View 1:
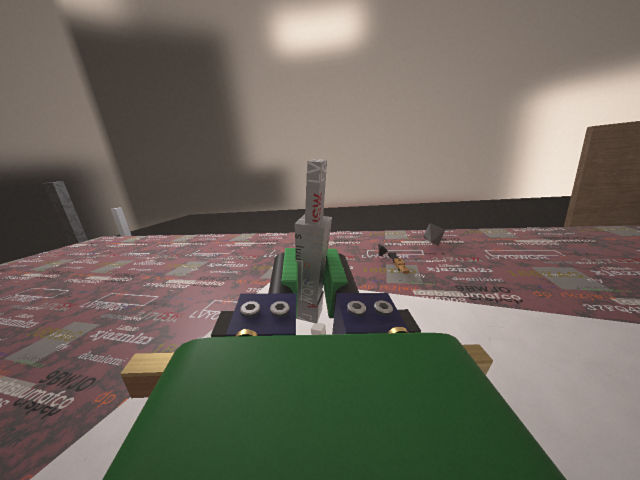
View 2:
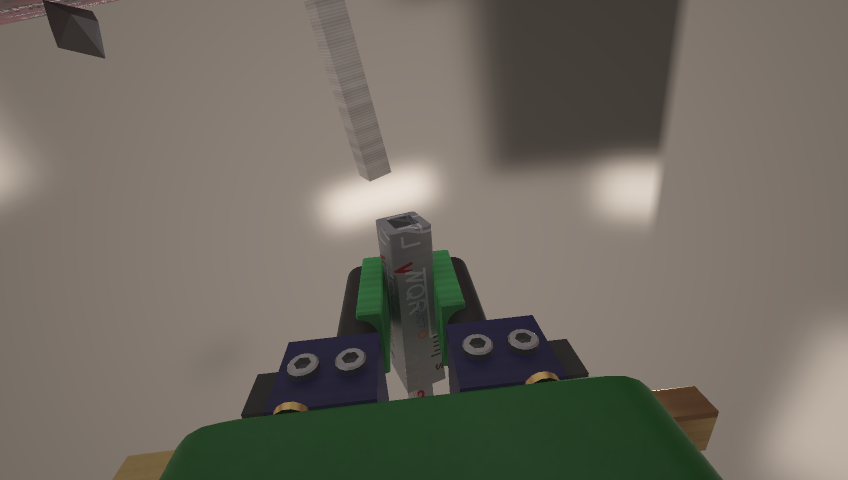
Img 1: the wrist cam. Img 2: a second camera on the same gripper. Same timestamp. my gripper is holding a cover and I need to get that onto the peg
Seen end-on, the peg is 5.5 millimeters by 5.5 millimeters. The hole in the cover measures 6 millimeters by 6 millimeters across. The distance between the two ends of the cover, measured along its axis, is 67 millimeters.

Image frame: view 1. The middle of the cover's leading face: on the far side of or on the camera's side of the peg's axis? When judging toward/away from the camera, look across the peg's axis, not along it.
Camera's side

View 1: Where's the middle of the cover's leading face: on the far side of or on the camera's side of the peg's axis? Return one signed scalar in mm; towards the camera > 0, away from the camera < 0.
5

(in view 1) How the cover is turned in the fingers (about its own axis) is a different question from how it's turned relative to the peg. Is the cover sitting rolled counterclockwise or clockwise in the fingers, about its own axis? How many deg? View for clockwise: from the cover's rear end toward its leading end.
Clockwise, 19°

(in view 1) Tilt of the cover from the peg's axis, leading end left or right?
Left

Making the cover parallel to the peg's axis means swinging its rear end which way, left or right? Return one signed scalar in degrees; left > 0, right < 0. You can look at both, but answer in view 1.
8

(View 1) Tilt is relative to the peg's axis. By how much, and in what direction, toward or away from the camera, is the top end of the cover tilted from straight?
8° toward the camera

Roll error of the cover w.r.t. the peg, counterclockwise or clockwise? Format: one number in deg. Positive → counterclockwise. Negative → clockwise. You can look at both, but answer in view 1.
7

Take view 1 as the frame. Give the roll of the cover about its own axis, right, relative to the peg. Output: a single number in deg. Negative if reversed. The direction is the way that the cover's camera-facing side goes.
7
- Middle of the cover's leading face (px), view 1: [309, 313]
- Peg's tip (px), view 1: [318, 326]
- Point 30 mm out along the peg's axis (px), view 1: [311, 271]
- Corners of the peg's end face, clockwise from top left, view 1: [315, 322], [325, 323], [321, 331], [310, 329]
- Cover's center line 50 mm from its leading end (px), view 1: [314, 209]
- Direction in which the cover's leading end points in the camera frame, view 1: [-0.06, 0.91, 0.41]
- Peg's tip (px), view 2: [375, 173]
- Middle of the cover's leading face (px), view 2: [402, 221]
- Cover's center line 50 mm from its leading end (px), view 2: [418, 381]
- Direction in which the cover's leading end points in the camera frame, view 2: [-0.07, -0.90, -0.42]
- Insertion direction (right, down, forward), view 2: [-0.20, -0.82, -0.54]
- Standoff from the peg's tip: 11 mm
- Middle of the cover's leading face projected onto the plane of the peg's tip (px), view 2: [390, 178]
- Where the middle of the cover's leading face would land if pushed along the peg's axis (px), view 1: [311, 333]

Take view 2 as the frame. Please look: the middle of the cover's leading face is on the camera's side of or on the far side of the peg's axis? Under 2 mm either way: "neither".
Camera's side

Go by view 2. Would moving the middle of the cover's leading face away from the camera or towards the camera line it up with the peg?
Away

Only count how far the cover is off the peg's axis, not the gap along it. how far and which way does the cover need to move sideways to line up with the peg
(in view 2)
3 mm left
